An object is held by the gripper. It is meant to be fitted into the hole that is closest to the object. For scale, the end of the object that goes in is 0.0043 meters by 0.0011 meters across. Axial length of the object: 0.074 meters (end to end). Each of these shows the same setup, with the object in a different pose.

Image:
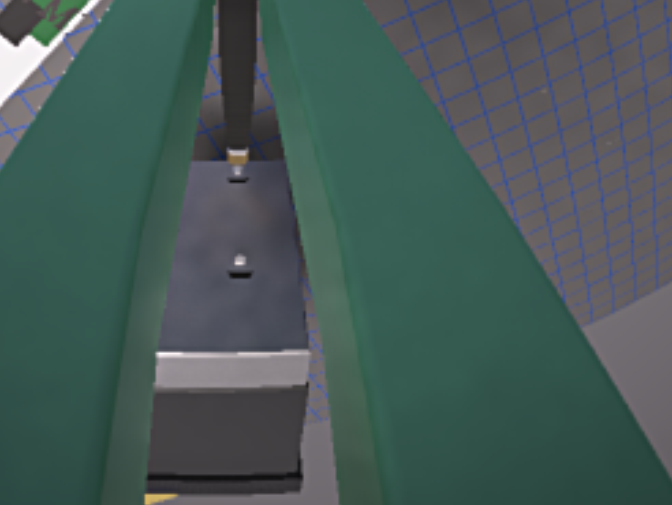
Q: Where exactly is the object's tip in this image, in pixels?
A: [238, 163]

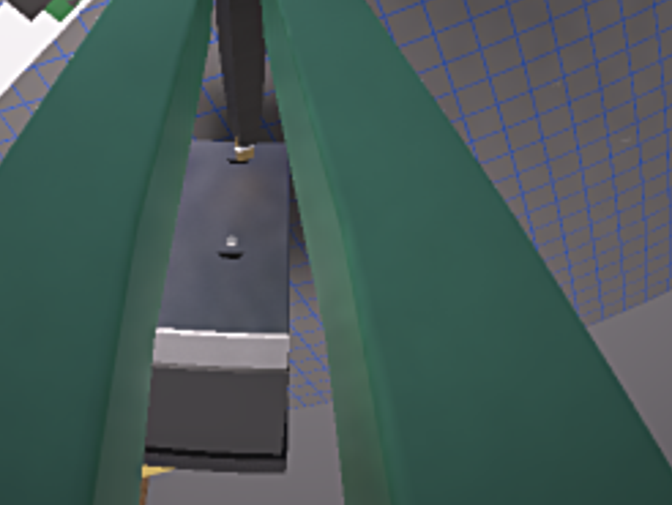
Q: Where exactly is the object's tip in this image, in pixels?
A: [246, 158]

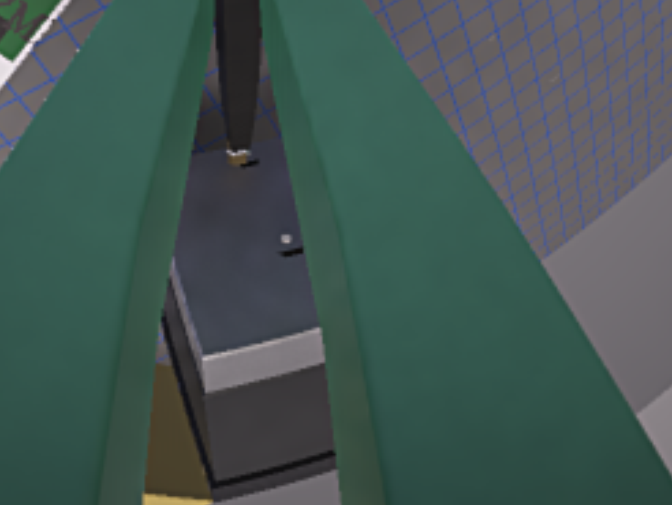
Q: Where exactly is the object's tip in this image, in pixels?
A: [238, 163]

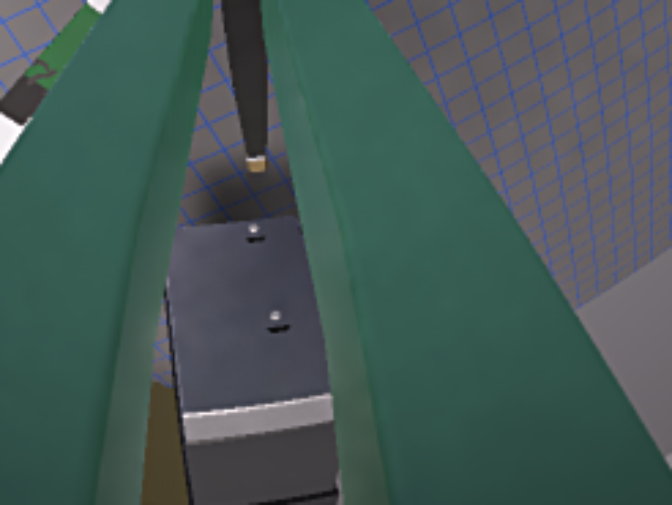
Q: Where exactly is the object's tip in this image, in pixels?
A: [257, 170]

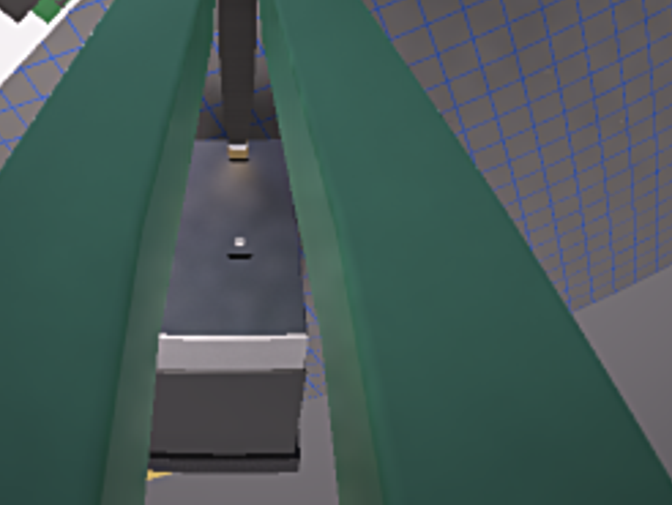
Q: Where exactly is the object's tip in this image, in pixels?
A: [238, 157]

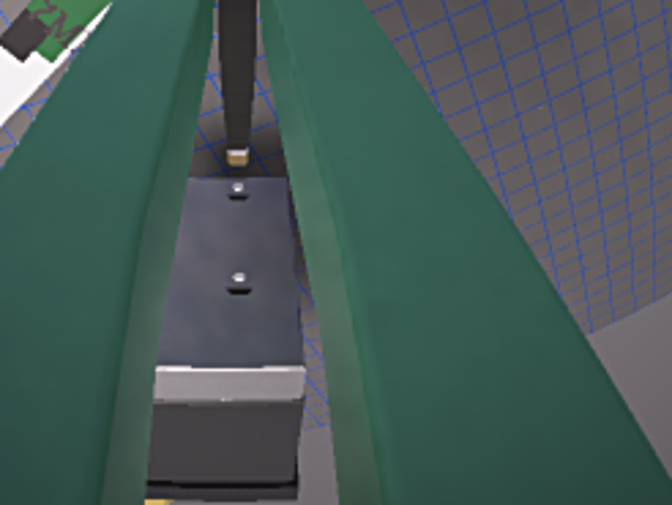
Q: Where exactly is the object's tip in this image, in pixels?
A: [238, 163]

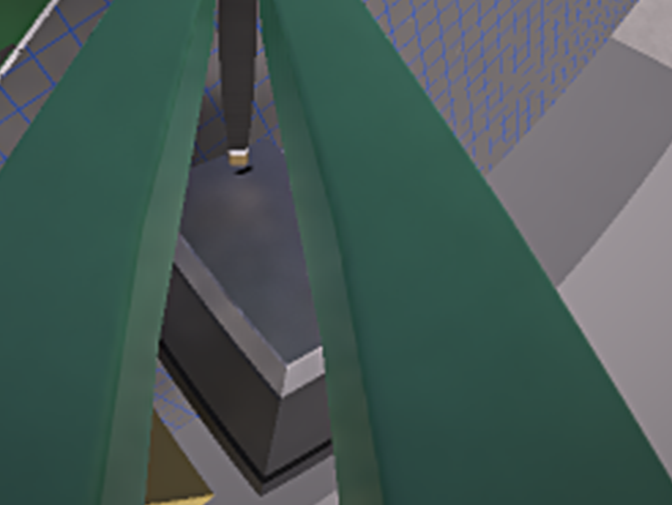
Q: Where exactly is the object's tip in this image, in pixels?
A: [238, 163]

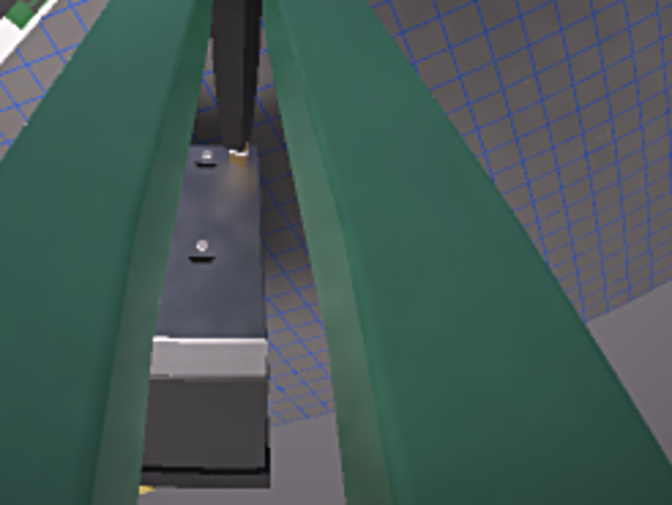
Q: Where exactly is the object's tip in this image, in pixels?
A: [237, 163]
